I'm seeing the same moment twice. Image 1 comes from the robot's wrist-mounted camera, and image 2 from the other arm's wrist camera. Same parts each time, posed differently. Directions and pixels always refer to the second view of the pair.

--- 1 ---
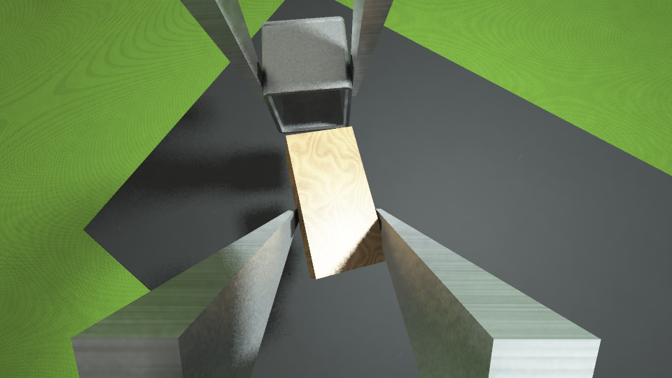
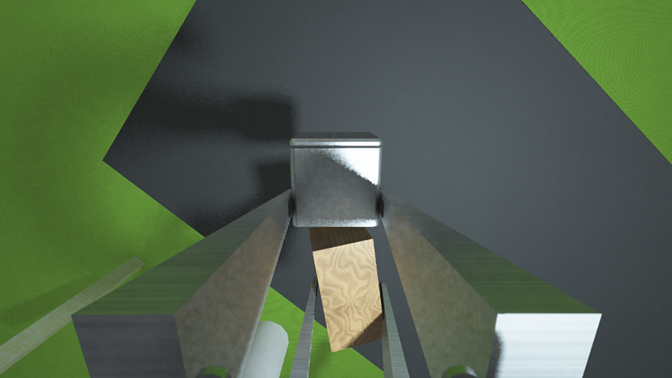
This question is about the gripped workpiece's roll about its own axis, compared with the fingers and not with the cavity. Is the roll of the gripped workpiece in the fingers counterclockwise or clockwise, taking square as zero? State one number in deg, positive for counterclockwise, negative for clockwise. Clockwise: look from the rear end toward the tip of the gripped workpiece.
-9

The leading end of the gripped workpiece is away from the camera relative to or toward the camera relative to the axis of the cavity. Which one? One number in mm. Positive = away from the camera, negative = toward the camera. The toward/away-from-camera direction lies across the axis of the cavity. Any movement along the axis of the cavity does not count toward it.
7.2

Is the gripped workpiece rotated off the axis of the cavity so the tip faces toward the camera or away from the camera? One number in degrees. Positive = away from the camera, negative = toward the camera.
0
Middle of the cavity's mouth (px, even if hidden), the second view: [336, 211]
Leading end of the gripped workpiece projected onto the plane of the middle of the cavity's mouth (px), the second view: [337, 207]
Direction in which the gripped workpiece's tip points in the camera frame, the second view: [-0.15, -0.95, -0.27]

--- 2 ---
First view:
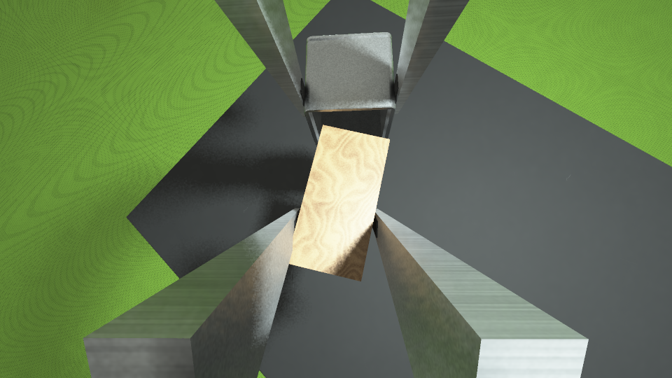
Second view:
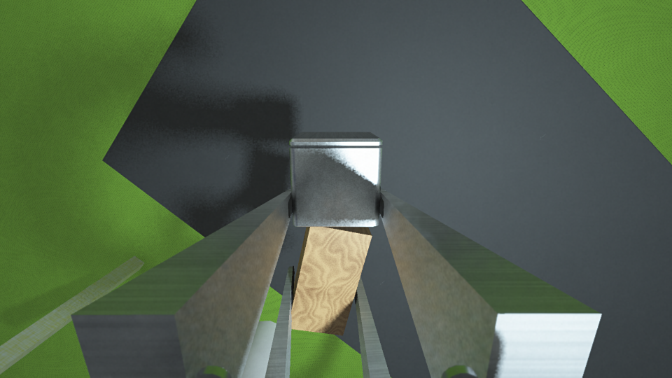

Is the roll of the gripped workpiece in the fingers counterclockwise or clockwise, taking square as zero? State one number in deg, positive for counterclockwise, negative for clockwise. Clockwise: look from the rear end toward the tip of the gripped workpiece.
0

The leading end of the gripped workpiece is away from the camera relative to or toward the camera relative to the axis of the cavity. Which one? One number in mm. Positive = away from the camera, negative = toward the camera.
6.7

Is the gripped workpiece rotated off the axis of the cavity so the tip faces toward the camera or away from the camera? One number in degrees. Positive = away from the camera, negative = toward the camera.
0
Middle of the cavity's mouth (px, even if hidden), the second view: [336, 211]
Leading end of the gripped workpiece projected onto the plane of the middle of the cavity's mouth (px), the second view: [339, 207]
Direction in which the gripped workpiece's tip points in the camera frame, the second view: [0.23, -0.94, -0.27]

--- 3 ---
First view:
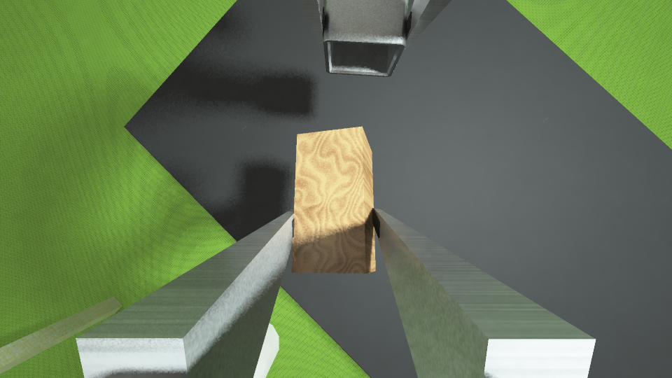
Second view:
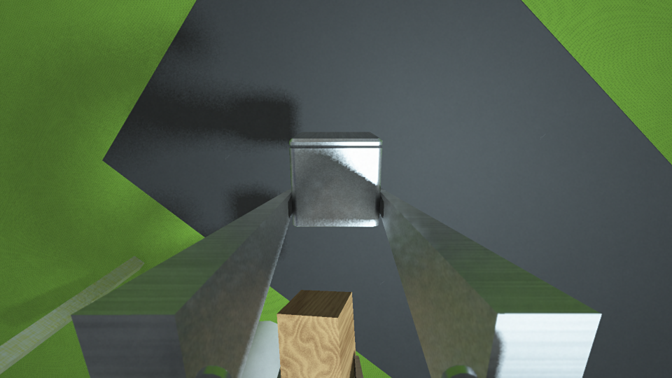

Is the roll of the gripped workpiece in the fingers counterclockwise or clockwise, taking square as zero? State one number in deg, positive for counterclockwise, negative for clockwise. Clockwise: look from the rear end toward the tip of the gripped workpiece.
15

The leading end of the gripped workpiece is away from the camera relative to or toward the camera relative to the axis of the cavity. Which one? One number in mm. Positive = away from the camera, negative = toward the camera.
-11.4

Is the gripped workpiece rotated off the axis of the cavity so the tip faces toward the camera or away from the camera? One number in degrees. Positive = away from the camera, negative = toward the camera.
15
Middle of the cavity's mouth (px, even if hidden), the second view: [336, 211]
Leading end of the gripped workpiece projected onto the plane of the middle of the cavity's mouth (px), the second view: [315, 218]
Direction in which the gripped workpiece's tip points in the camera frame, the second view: [-0.06, -1.00, -0.01]

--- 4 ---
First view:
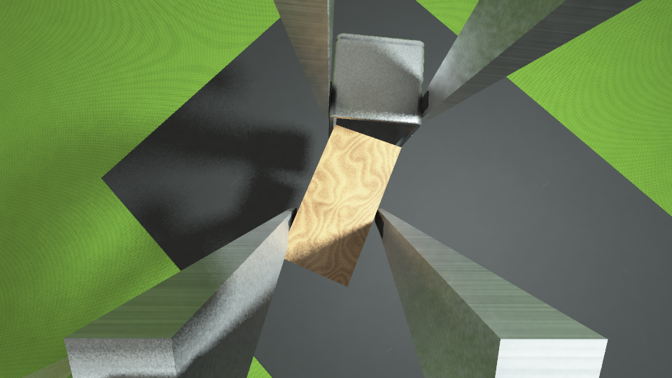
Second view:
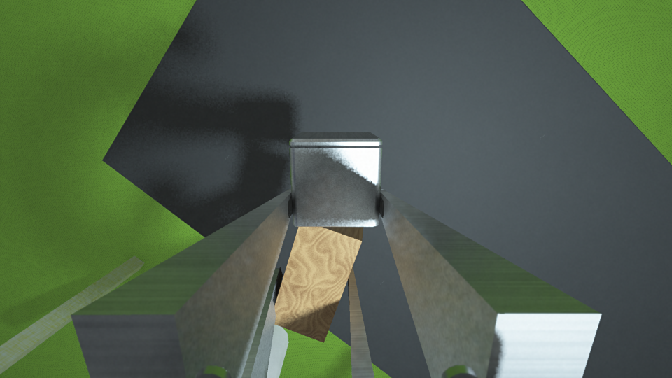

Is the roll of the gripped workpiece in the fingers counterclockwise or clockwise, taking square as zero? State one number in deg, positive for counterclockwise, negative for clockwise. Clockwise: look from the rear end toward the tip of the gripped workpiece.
6

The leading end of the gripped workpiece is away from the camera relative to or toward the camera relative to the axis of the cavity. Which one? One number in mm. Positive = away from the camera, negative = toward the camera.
3.0

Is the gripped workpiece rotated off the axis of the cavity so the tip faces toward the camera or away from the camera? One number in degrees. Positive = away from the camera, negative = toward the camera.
0
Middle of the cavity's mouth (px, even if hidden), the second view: [336, 211]
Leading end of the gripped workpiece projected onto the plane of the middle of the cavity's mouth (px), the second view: [335, 209]
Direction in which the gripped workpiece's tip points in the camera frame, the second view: [0.30, -0.92, -0.26]

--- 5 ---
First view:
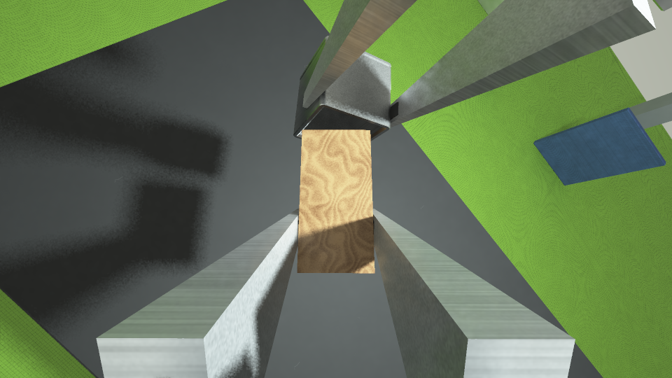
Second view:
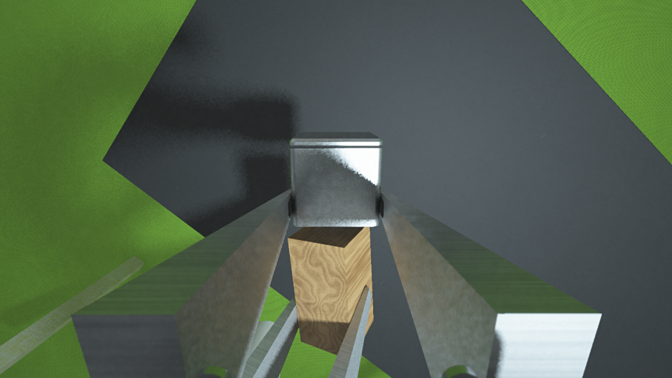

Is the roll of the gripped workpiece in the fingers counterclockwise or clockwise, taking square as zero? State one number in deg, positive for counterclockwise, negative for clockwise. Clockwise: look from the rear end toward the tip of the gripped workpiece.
0

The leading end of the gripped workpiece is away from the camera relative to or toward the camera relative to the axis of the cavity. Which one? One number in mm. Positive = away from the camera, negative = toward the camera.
-4.0

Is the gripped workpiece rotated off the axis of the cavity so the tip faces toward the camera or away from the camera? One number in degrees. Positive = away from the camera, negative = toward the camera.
1
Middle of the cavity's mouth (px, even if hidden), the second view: [336, 211]
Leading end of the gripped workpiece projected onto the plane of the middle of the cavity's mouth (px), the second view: [330, 213]
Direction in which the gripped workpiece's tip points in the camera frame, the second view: [-0.07, -0.96, -0.26]
